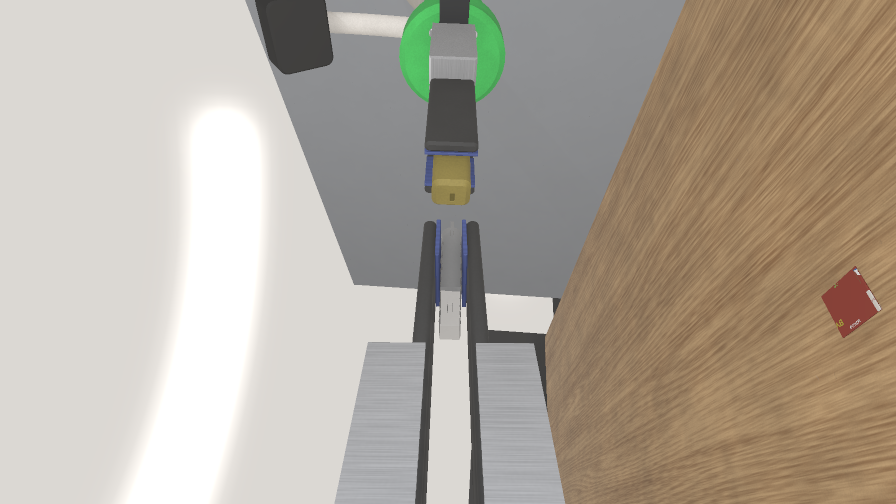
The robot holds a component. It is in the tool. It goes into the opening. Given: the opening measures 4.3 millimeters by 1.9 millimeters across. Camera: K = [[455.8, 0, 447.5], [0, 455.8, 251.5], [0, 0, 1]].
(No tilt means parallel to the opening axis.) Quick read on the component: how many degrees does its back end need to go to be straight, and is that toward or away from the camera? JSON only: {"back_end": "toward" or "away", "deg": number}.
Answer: {"back_end": "toward", "deg": 3}
